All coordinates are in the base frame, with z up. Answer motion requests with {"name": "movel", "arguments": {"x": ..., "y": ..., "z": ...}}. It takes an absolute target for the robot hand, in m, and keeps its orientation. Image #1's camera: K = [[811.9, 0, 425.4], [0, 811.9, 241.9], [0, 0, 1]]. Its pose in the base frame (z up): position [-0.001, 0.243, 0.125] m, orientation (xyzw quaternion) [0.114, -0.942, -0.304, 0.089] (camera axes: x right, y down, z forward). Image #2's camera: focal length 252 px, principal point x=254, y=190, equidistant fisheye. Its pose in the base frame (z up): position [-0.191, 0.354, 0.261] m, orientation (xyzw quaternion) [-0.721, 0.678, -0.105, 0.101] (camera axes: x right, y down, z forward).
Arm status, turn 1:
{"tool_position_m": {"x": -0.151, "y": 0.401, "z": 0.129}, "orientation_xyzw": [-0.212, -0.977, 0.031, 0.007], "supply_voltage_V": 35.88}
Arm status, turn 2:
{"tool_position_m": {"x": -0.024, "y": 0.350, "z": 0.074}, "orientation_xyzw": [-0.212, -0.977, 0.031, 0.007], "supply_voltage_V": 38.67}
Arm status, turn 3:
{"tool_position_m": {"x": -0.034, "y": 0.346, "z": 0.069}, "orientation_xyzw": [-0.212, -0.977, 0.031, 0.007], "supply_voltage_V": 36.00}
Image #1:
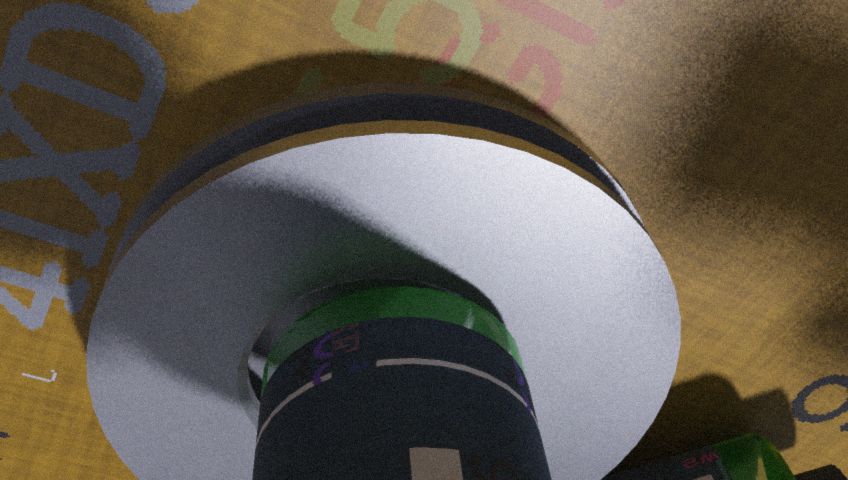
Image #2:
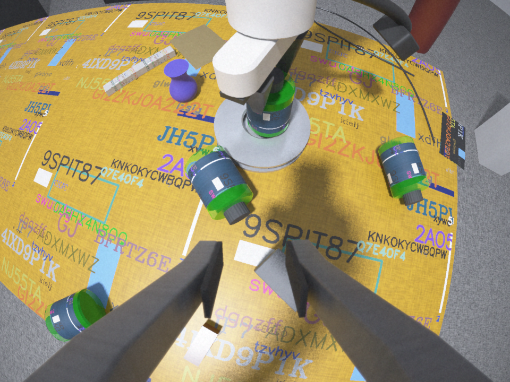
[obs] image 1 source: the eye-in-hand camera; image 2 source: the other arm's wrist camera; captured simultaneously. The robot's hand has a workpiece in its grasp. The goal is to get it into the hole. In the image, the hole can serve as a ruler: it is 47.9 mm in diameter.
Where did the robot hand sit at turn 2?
{"x": -0.024, "y": 0.350, "z": 0.074}
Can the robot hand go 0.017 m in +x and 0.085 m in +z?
{"name": "movel", "arguments": {"x": -0.017, "y": 0.346, "z": 0.154}}
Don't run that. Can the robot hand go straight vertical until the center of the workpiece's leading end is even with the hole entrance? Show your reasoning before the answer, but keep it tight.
Now at {"x": -0.034, "y": 0.346, "z": 0.069}
Move by {"x": 0.000, "y": 0.000, "z": -0.003}
x: -0.034 + 0.000 = -0.034
y: 0.346 + 0.000 = 0.346
z: 0.069 - 0.003 = 0.066
Answer: {"name": "movel", "arguments": {"x": -0.034, "y": 0.346, "z": 0.066}}
